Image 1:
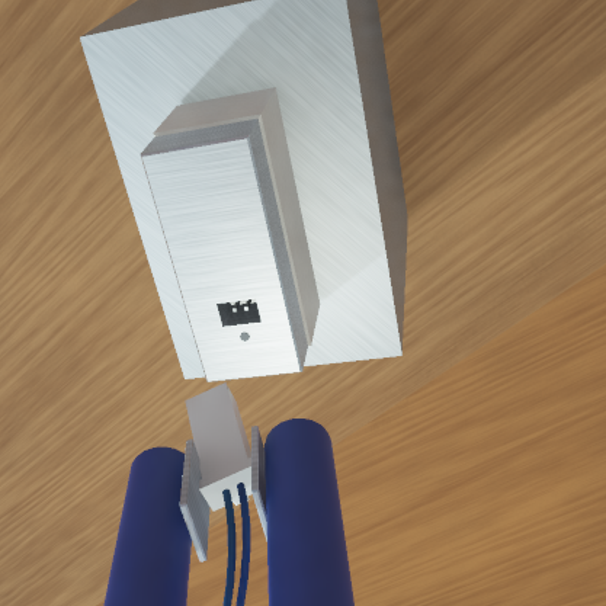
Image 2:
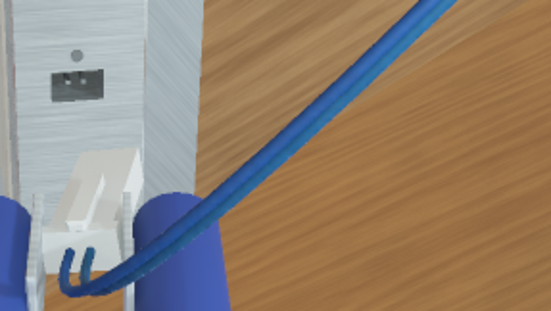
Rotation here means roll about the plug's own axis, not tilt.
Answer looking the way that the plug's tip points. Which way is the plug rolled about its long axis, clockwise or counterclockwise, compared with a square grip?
counterclockwise

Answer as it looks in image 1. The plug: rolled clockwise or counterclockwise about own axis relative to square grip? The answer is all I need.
counterclockwise

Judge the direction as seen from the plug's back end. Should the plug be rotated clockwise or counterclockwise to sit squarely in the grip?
clockwise

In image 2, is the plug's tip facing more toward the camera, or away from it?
away

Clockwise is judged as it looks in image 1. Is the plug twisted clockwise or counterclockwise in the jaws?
counterclockwise
